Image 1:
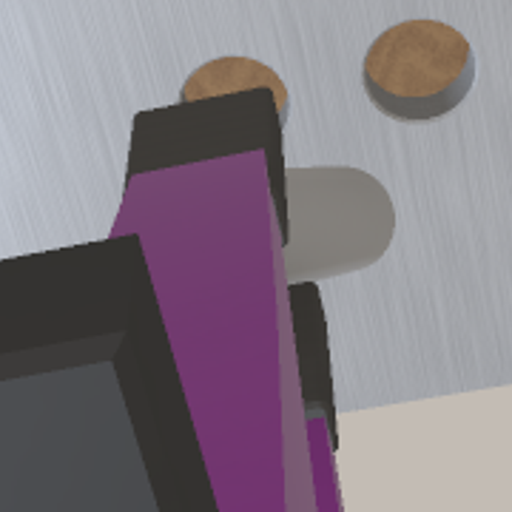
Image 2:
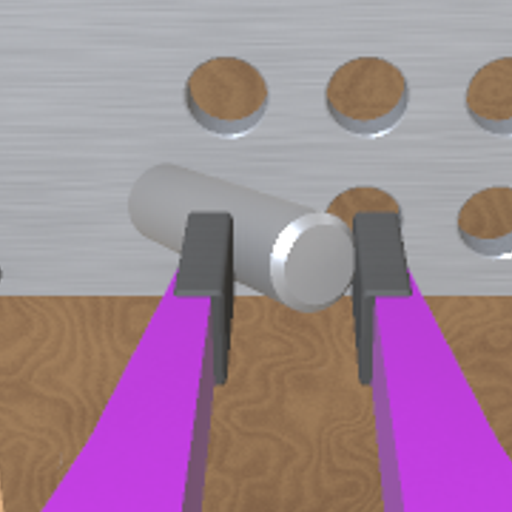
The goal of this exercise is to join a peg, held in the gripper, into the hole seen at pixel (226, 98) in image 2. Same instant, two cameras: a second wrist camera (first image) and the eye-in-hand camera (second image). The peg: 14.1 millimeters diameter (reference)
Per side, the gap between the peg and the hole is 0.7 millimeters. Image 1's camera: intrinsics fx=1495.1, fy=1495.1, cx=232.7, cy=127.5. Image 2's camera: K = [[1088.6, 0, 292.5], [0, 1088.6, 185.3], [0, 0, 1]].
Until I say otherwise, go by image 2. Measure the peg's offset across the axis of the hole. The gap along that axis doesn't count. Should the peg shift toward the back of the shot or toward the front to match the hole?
Toward the front
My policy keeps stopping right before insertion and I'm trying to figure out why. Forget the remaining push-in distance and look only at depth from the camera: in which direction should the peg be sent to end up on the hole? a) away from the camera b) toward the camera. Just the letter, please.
b
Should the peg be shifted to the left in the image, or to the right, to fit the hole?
It should be shifted to the right.
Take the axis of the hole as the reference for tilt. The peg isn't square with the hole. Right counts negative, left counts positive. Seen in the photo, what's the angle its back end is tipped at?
-26°
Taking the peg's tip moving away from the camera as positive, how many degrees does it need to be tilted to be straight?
-22°
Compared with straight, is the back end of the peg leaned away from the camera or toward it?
Toward the camera
